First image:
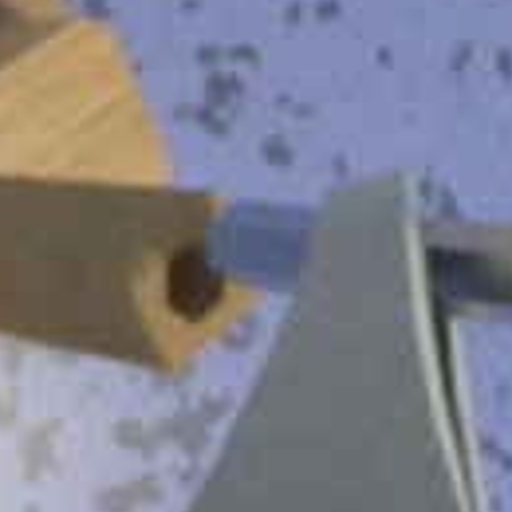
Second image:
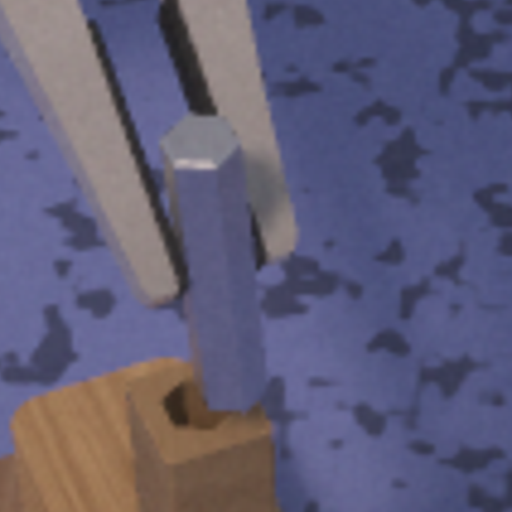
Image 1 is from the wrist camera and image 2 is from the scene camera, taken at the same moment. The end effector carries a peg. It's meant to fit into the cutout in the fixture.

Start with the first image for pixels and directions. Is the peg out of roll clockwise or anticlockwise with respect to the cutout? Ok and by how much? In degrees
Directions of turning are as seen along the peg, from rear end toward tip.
1 degree clockwise
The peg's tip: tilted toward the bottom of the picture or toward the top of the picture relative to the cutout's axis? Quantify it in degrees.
1 degree up
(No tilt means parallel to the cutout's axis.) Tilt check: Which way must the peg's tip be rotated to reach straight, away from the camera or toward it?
The tip must be rotated 4° away from the camera.
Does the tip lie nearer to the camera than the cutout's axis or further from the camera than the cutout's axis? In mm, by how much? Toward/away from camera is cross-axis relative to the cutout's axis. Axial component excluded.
0.4 mm further
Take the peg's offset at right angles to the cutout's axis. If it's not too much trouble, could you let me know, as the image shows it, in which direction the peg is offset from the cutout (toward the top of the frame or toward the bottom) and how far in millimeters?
Toward the top of the frame, 4.5 mm
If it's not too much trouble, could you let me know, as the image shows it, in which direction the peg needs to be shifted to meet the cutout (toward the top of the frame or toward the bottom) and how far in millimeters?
Toward the bottom of the frame, 4.5 mm
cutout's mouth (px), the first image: (195, 281)
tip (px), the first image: (231, 241)
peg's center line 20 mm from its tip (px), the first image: (390, 261)
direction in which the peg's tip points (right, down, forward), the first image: [-0.79, 0.03, 0.61]
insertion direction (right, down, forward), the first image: [-0.75, 0.07, 0.66]
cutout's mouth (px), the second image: (198, 404)
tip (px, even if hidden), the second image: (232, 388)
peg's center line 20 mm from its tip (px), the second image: (217, 271)
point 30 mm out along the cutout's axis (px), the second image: (184, 214)
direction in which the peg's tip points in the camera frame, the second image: [0.09, 0.56, 0.82]
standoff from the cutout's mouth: 4.3 mm
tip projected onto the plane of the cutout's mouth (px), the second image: (233, 413)
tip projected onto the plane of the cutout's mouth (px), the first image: (203, 238)
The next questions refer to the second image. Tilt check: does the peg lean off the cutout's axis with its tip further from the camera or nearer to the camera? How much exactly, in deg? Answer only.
4 degrees further
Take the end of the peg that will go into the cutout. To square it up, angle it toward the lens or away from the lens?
Toward the lens
